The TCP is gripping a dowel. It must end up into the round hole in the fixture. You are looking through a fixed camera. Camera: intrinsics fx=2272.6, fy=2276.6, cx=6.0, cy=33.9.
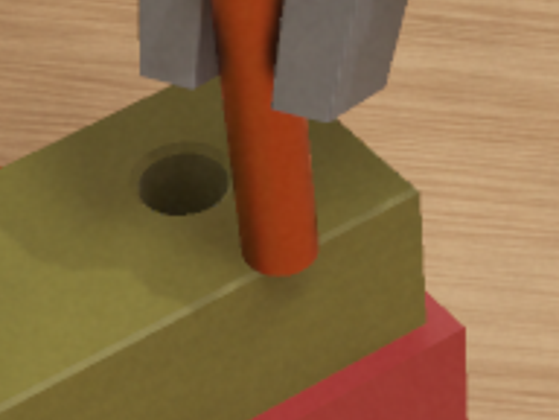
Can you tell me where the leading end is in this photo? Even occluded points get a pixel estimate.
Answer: (280, 248)
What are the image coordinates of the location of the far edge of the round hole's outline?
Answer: (179, 147)
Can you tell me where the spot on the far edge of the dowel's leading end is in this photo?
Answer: (276, 221)
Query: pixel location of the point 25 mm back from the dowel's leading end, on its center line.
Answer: (257, 42)
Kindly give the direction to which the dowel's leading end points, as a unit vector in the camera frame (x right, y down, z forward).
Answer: [0.15, 0.76, 0.63]
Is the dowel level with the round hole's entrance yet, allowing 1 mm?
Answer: yes
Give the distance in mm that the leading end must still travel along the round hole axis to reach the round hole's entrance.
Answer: 0 mm
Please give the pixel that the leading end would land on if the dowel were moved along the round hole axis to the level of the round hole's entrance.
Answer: (280, 249)
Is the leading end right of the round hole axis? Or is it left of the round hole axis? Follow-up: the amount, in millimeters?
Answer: right, 8 mm
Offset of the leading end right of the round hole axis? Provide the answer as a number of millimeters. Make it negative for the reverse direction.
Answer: 8
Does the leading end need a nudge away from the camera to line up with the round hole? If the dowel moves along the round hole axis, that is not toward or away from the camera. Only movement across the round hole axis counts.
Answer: yes
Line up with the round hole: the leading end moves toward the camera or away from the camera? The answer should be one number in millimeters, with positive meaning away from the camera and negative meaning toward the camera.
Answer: 11
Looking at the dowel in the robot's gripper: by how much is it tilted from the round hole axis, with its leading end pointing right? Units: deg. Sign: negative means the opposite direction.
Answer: 0
